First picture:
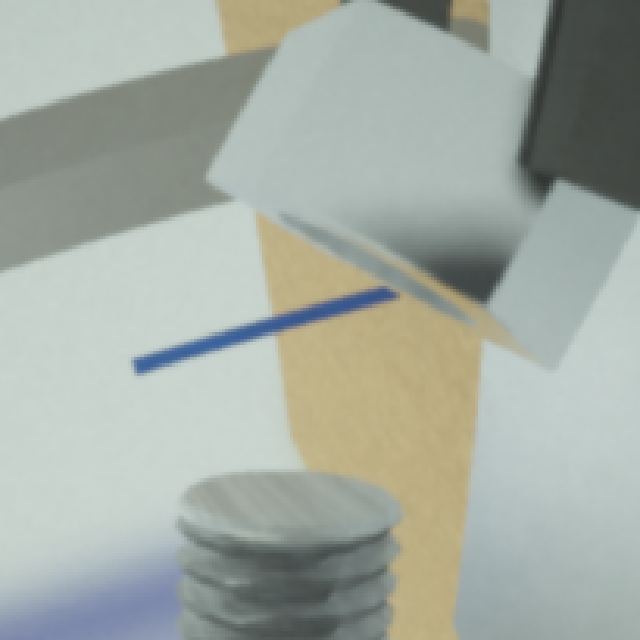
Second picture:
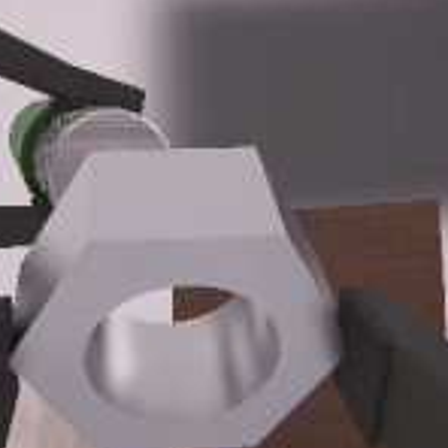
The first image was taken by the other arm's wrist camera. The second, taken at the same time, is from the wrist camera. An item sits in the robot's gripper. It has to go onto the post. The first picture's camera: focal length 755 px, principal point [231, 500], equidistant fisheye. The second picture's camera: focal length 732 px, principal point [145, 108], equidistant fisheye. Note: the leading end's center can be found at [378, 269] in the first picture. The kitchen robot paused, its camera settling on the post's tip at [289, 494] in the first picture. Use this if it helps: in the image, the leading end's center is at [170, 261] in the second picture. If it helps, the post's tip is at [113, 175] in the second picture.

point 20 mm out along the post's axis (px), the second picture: [135, 187]
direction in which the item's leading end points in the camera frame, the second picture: [-0.05, -0.44, 0.90]
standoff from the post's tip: 24 mm
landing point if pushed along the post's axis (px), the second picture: [138, 234]
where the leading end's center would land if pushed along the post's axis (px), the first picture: [369, 479]

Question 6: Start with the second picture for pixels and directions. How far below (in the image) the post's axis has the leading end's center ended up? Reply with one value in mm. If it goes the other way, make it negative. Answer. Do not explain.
11

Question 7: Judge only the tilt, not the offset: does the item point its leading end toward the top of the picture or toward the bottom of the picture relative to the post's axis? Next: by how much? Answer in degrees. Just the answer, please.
up, 26.0 degrees
